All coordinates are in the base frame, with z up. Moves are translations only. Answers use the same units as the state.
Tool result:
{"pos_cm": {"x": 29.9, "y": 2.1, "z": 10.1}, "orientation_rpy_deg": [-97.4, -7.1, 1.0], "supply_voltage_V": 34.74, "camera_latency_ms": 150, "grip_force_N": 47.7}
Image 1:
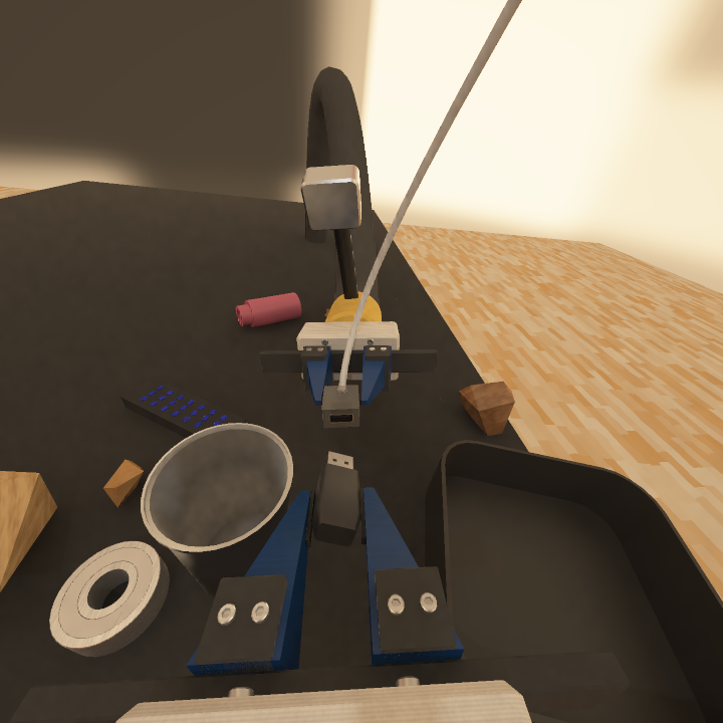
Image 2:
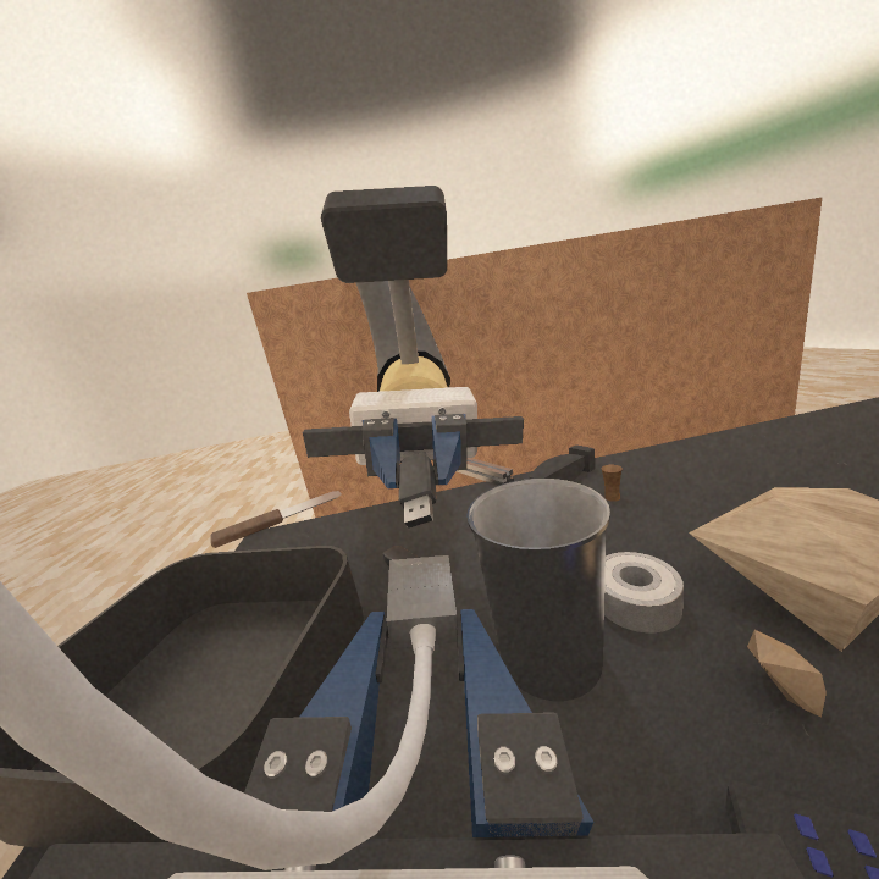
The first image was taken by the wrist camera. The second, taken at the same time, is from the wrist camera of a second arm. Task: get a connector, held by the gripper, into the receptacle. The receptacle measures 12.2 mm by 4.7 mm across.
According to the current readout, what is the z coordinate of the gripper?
10.1

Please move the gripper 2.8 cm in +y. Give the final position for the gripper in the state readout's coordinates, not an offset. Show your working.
Now at {"x": 29.9, "y": 2.1, "z": 10.1}
Move by {"x": 0.0, "y": 2.8, "z": 0.0}
x: 29.9 + 0.0 = 29.9
y: 2.1 + 2.8 = 4.9
z: 10.1 + 0.0 = 10.1
=> {"x": 29.9, "y": 4.9, "z": 10.1}
